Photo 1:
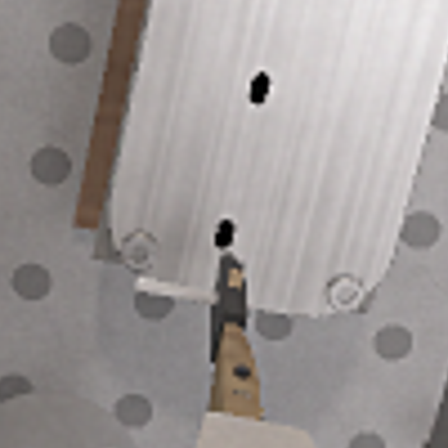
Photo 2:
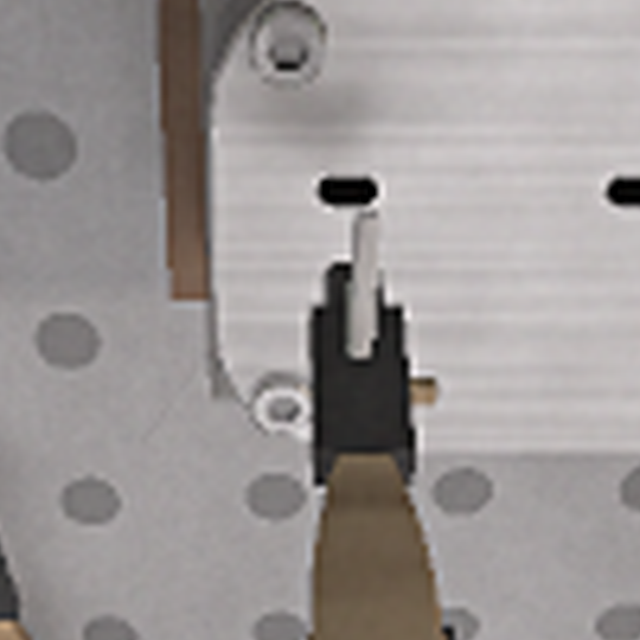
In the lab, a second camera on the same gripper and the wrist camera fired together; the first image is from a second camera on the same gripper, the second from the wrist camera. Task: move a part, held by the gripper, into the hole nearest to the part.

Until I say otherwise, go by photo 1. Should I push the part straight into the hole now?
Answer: Yes. It's lined up and straight, so push it straight in.

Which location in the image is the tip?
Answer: [226, 265]

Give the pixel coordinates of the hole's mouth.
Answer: [224, 234]

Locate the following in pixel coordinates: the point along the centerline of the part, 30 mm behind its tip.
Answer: [231, 384]

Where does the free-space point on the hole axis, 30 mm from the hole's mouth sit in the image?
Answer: [229, 337]

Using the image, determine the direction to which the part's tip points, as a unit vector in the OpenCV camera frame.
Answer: [-0.02, -0.25, 0.97]

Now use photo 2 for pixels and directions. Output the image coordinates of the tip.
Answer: [352, 274]

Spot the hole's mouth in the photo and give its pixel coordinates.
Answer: [347, 190]

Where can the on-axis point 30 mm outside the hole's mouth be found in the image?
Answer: [363, 463]

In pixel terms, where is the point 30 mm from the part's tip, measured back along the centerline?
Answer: [370, 580]

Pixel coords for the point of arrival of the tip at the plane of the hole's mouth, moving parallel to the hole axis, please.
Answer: [347, 190]

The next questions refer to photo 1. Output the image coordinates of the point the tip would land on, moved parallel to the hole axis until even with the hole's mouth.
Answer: [224, 234]

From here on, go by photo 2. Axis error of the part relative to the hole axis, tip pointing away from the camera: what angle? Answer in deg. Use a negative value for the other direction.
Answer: 0

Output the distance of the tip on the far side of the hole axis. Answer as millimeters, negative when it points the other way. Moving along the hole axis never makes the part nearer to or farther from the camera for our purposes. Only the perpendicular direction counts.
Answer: 0

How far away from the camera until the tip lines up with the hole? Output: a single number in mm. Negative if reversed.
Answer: 0
